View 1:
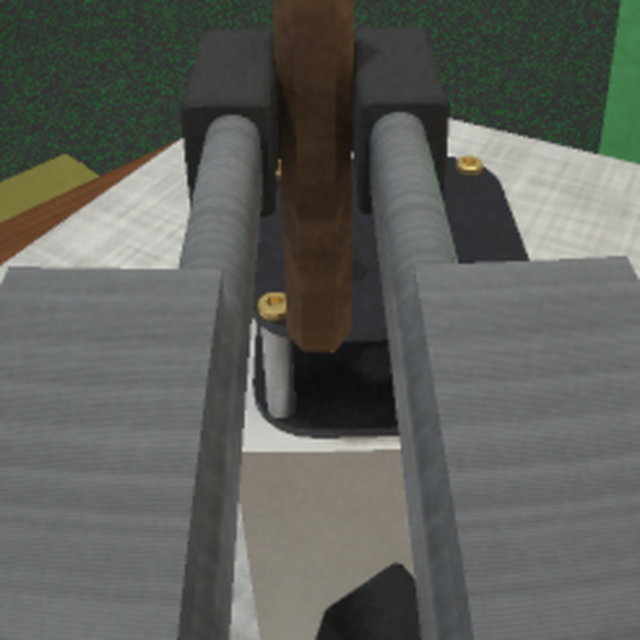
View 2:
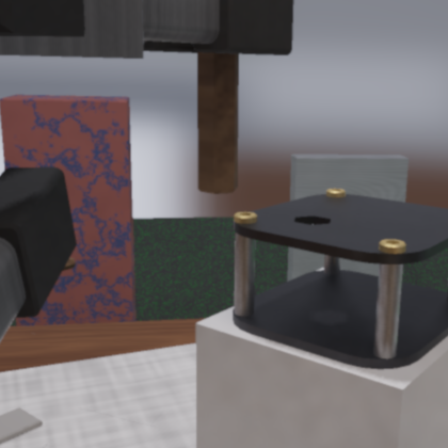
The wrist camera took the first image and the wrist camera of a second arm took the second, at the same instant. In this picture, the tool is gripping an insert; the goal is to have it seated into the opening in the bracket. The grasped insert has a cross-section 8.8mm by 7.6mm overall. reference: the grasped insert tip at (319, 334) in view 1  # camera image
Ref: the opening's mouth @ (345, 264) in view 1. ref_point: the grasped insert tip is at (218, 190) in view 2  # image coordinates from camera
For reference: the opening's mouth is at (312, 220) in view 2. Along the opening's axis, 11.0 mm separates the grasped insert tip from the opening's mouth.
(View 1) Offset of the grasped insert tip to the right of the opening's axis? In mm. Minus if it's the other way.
-4.1
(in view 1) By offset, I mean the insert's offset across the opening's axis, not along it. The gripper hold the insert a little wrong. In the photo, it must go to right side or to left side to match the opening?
Right side
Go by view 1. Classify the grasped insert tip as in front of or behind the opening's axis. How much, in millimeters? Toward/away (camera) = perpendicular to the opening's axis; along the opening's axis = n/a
in front, 30.2 mm
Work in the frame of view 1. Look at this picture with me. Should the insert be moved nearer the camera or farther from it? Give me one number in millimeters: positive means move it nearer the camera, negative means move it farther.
-30.2 mm
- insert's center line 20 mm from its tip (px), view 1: (316, 215)
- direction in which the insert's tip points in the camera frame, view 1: [0.01, 0.89, 0.46]
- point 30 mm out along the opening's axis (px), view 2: (317, 96)
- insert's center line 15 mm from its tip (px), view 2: (218, 118)
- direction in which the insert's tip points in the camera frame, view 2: [-0.03, 0.97, 0.25]
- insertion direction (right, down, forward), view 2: [-0.03, 0.97, 0.25]
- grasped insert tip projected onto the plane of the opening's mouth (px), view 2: (217, 240)
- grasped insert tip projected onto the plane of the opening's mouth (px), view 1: (320, 389)
